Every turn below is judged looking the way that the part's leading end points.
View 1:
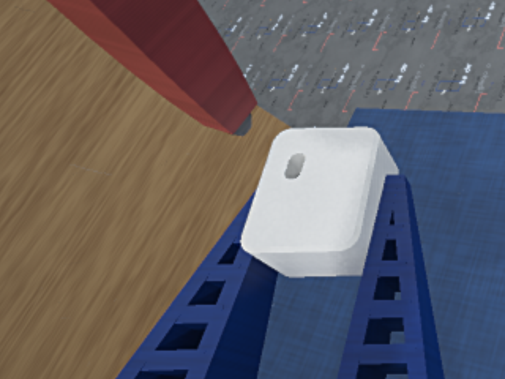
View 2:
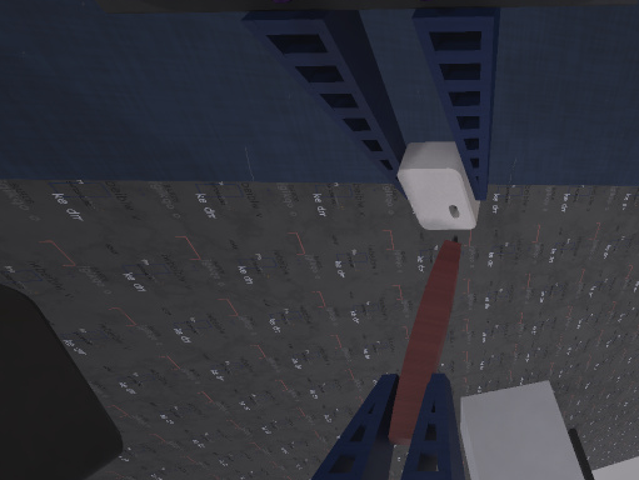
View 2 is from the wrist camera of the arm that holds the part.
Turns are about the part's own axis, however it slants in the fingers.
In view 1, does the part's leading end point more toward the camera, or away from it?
away
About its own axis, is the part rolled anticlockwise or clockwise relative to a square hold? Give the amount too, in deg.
18° clockwise
